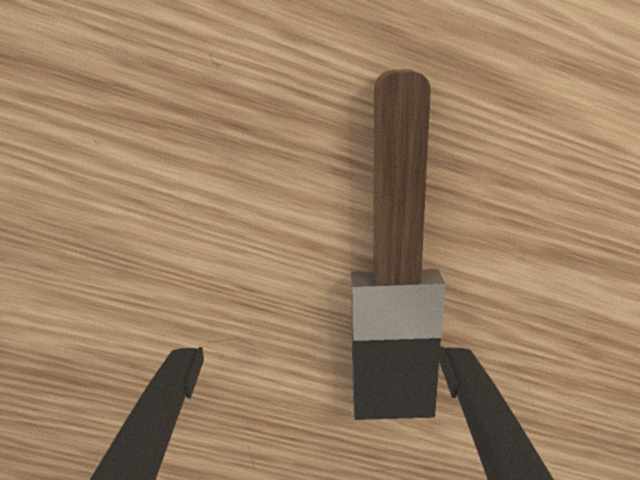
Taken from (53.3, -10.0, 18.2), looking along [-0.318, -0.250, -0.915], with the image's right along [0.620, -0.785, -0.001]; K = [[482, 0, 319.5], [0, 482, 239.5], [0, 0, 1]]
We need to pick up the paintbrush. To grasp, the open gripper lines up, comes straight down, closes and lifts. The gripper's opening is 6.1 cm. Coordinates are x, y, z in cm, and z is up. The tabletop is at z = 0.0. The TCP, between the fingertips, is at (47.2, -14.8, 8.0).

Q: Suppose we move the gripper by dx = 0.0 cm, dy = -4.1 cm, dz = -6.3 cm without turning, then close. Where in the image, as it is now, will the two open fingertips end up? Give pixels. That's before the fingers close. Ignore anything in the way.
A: (324, 306) and (476, 306)

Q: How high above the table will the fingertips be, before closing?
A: 1.7 cm

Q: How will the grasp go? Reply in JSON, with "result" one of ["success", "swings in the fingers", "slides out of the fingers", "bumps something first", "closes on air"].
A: {"result": "closes on air"}
